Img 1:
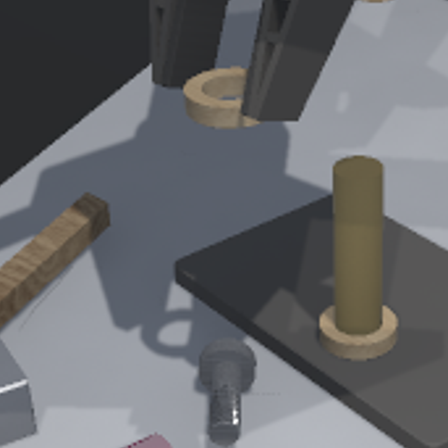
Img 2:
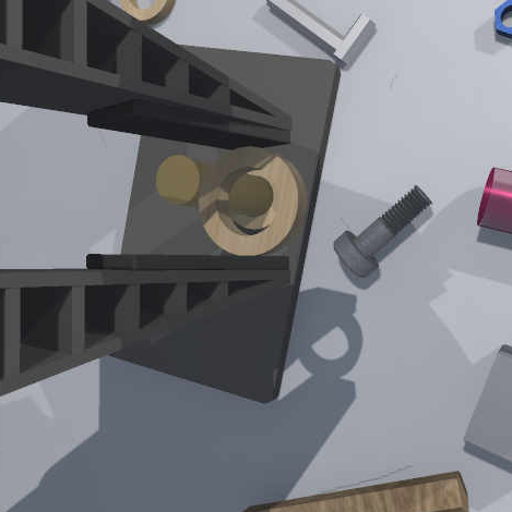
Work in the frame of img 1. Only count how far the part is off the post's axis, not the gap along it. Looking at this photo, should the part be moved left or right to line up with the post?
It should be moved right.
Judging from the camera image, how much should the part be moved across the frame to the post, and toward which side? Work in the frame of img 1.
29.6 mm toward the right
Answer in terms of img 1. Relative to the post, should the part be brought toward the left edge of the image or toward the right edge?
It should be brought toward the right edge.
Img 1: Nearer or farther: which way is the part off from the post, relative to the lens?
Nearer
